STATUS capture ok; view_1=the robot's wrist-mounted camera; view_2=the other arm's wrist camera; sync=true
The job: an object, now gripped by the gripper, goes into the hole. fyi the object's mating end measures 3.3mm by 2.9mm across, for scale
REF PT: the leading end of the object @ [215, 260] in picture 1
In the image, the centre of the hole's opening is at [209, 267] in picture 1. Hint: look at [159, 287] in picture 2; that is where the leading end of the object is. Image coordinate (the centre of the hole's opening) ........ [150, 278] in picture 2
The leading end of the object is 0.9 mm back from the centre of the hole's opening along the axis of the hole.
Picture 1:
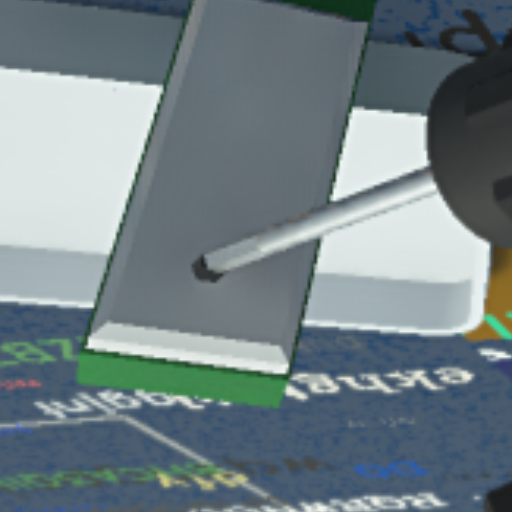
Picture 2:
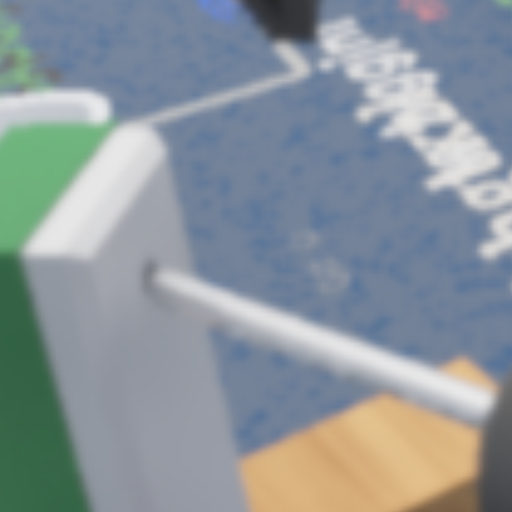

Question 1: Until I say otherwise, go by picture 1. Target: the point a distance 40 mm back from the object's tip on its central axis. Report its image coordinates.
[442, 176]
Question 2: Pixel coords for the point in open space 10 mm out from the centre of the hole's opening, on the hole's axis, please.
[218, 234]
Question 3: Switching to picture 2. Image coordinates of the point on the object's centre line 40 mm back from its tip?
[479, 409]
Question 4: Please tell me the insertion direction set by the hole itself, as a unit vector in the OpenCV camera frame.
[-0.98, 0.04, 0.17]
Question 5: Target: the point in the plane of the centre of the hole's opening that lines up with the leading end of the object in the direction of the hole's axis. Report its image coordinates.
[150, 287]
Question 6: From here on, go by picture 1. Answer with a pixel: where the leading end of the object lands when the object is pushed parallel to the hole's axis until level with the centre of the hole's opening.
[214, 263]
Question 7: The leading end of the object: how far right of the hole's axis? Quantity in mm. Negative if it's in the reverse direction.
0.4
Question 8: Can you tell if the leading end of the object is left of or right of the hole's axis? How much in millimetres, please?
right, 0.4 mm
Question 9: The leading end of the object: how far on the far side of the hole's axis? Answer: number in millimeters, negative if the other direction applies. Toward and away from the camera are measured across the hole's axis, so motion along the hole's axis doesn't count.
0.7
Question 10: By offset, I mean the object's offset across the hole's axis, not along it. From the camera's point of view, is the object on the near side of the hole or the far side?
The far side.
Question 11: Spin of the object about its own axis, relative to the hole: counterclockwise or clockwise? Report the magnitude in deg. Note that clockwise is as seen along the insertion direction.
Unclear from this view: somewhere between 9° clockwise and 20° counterclockwise. A closer look or another angle would help.
